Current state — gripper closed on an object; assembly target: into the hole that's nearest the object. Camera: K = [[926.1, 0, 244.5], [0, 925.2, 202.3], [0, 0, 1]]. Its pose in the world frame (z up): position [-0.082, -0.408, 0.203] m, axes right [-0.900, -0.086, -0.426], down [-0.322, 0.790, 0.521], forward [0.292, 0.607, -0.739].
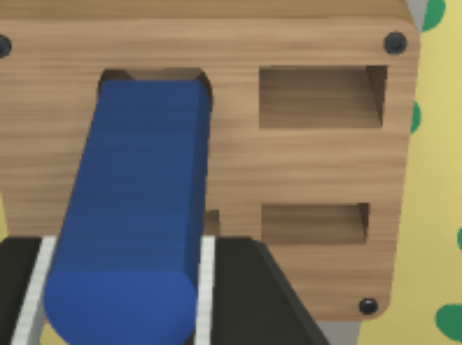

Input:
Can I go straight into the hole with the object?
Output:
Yes. It's lined up and straight, so slide it straight in.
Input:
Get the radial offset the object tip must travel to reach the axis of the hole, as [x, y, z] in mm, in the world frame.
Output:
[0.2, 0.5, 0.1]
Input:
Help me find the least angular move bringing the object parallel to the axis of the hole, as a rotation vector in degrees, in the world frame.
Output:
[-1, -1, 0]
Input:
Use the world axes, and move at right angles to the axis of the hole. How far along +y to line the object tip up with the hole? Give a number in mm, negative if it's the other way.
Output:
0
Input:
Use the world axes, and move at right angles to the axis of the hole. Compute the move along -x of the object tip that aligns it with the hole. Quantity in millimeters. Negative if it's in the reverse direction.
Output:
0
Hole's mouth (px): (155, 99)
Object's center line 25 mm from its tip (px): (143, 173)
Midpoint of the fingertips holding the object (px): (130, 249)
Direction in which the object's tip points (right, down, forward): [0.00, -0.56, 0.83]
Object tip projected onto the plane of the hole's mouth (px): (156, 97)
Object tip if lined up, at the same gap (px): (153, 111)
